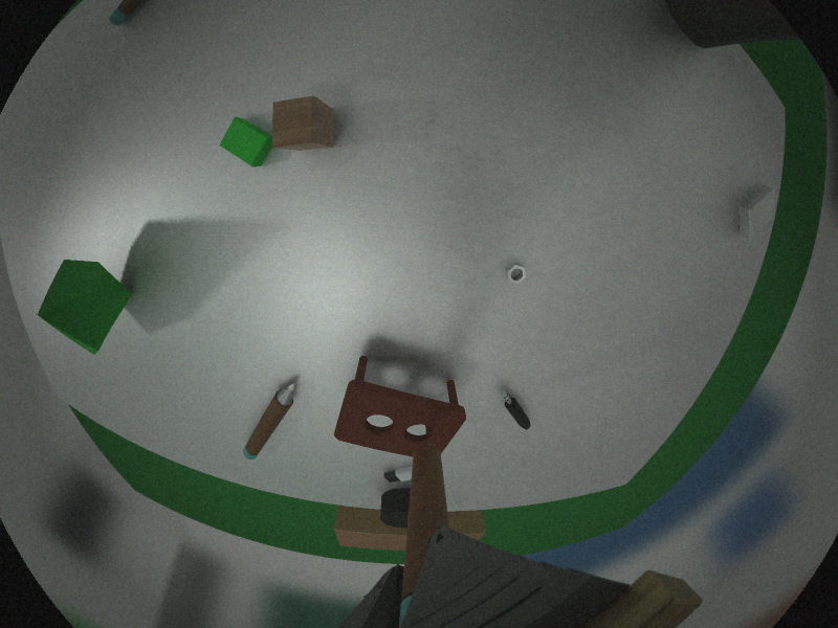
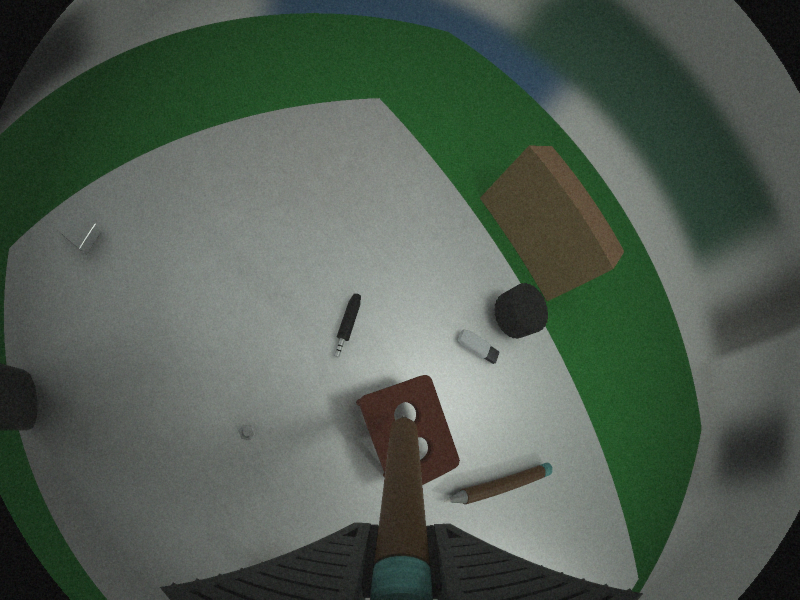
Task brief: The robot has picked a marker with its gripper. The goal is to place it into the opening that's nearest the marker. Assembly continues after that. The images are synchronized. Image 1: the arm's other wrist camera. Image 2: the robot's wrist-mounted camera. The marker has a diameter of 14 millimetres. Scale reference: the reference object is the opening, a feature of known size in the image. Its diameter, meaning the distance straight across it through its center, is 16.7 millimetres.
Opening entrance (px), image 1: (419, 434)
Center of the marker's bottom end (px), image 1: (426, 443)
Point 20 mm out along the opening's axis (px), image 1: (420, 462)
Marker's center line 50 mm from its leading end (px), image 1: (427, 492)
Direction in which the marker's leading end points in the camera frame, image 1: [0.00, 0.00, 1.00]
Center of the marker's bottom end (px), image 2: (403, 416)
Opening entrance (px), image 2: (407, 415)
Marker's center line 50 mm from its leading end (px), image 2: (403, 462)
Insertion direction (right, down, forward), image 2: [-0.35, 0.33, 0.88]
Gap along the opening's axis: 10.2 mm
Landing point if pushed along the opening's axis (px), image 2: (398, 415)
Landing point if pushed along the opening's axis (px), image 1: (425, 429)

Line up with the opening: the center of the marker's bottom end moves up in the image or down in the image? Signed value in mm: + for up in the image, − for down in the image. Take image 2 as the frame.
1.3

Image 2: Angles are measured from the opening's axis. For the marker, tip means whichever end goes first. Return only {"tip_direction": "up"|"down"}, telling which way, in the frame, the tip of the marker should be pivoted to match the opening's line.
{"tip_direction": "down"}

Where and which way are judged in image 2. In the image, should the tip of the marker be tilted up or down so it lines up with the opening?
down

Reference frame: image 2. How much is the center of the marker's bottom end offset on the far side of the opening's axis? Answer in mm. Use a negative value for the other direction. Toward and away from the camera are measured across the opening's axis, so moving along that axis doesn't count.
-6.0

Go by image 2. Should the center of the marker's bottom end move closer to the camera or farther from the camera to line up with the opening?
Farther

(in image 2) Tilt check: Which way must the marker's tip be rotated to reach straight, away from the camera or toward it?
The tip must be rotated 18° toward the camera.

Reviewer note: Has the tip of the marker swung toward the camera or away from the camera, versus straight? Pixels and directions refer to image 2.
The tip has swung 18° away from the camera.
